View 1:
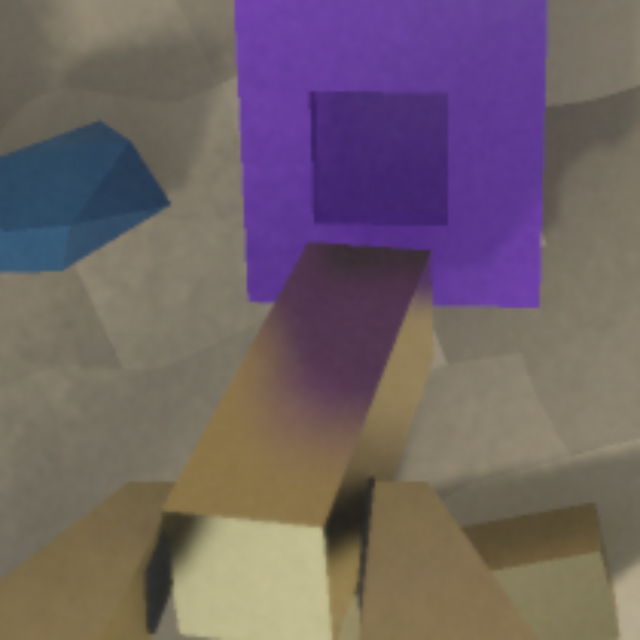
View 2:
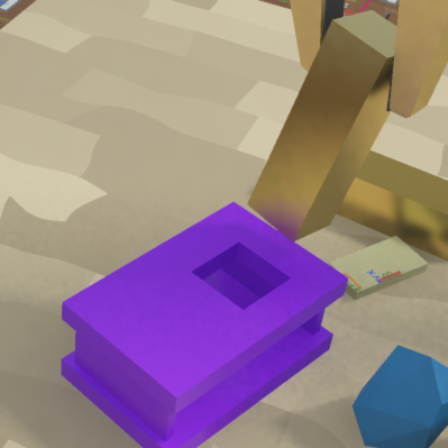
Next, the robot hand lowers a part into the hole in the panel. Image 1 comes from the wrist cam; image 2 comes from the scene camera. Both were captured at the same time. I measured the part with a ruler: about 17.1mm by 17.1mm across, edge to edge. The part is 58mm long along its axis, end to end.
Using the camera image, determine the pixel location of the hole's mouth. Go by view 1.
[379, 159]
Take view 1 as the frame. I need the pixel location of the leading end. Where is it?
[371, 300]
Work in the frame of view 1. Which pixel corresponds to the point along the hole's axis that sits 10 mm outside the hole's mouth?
[372, 178]
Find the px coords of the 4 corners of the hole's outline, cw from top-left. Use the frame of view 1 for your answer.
[309, 91], [447, 92], [447, 225], [313, 223]
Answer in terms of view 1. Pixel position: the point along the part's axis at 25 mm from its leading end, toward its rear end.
[326, 403]
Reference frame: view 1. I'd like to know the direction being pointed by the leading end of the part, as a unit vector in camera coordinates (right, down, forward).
[0.19, -0.50, 0.84]
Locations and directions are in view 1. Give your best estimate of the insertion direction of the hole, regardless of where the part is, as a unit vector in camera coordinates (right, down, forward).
[0.06, -0.34, 0.94]
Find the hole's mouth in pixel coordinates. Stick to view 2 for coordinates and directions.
[241, 274]
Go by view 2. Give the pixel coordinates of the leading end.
[288, 214]
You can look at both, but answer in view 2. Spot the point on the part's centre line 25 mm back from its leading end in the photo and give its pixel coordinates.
[324, 142]
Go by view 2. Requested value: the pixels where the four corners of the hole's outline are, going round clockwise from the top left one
[191, 271], [239, 241], [291, 278], [243, 310]
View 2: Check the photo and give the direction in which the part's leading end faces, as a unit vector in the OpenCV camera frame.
[-0.26, 0.73, 0.64]
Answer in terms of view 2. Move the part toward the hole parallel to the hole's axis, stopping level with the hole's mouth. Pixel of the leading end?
[281, 249]
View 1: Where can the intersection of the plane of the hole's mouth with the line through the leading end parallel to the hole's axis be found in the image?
[379, 270]
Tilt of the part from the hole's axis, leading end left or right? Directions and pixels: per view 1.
right
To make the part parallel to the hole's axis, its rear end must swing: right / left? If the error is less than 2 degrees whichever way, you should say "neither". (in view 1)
right
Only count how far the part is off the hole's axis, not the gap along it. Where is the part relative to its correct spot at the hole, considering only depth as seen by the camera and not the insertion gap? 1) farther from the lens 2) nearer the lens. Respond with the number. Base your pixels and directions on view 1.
1
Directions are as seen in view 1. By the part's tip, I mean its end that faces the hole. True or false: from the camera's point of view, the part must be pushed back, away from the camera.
False
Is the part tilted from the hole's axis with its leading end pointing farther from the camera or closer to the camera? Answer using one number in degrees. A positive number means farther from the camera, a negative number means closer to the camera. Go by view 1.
-13
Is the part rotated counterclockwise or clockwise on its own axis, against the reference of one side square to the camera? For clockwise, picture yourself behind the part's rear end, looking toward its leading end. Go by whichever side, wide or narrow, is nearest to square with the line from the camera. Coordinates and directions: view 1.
counterclockwise
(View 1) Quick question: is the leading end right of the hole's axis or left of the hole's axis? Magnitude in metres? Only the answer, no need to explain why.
0.005 m right
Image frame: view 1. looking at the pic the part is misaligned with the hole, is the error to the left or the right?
to the right
